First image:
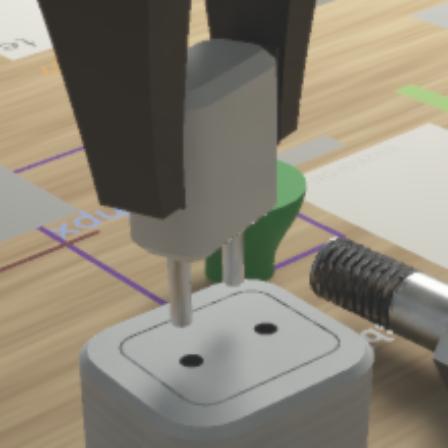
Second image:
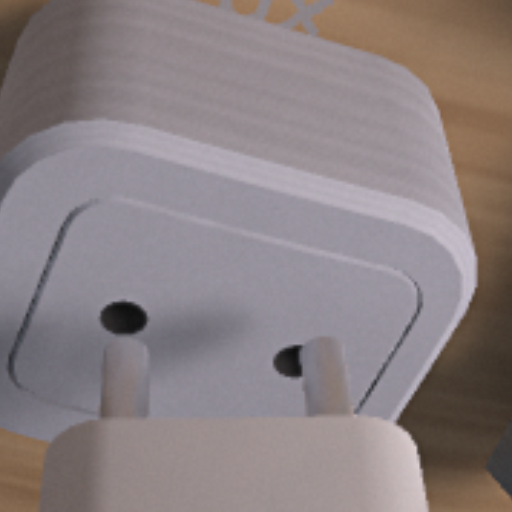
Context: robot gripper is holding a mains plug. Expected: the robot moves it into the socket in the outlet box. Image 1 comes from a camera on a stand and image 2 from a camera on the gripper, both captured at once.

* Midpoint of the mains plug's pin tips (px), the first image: (208, 302)
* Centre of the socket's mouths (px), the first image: (229, 344)
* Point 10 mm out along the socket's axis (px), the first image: (229, 301)
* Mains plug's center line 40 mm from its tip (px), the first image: (201, 112)
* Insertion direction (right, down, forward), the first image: [0.05, 0.81, 0.58]
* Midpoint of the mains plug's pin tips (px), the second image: (224, 351)
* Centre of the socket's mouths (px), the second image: (211, 341)
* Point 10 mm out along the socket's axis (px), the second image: (211, 409)
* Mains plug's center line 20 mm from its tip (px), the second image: (230, 502)
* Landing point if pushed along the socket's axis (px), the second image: (223, 301)
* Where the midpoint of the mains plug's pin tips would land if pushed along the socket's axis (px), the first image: (208, 334)
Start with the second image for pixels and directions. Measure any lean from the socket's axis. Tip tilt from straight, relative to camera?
2.1° away from the camera.
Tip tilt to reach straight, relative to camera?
2.1° toward the camera.
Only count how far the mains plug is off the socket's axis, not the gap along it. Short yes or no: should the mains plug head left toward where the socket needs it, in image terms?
Yes
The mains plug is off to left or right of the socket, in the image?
Right
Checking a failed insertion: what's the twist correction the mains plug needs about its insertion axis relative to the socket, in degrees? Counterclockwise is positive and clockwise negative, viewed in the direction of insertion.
-19.1°
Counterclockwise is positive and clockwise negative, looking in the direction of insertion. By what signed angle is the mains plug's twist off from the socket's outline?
+19.1°
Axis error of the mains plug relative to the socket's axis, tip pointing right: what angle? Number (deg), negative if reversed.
-0.9
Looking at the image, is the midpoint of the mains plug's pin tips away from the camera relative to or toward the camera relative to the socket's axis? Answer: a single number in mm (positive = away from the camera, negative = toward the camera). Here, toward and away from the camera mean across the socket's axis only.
-5.7
